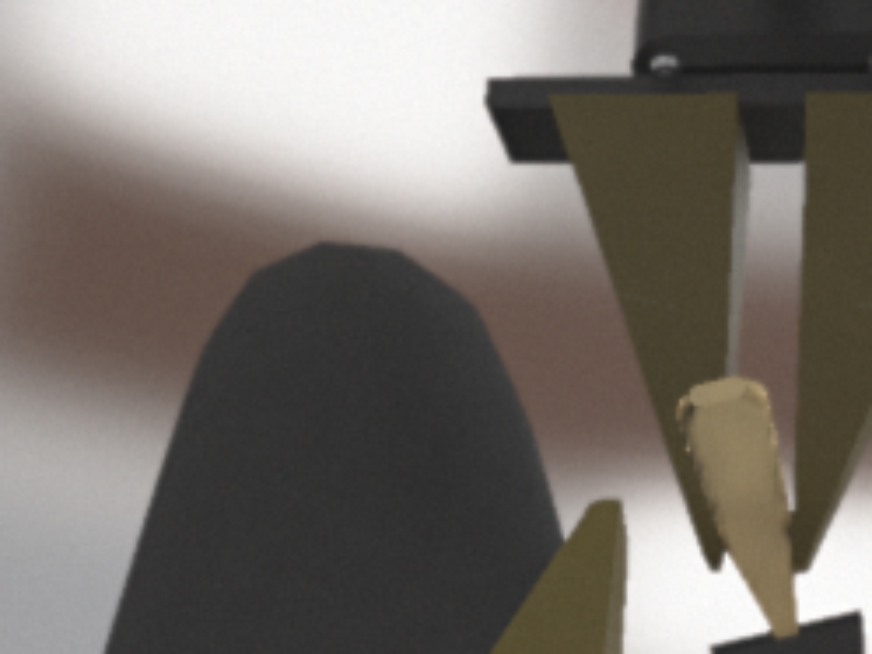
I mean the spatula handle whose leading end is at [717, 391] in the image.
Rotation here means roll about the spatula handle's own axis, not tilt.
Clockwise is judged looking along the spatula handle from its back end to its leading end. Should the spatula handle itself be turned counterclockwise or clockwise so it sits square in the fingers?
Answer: Counterclockwise

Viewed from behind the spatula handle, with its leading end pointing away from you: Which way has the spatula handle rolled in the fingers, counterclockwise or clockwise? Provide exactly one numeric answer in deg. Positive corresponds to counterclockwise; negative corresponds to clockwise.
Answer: -16

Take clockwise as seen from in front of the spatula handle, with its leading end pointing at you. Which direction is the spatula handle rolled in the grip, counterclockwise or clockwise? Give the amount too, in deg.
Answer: Counterclockwise, 16°

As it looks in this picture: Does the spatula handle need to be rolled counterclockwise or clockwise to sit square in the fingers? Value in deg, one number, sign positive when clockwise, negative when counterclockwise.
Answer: +16
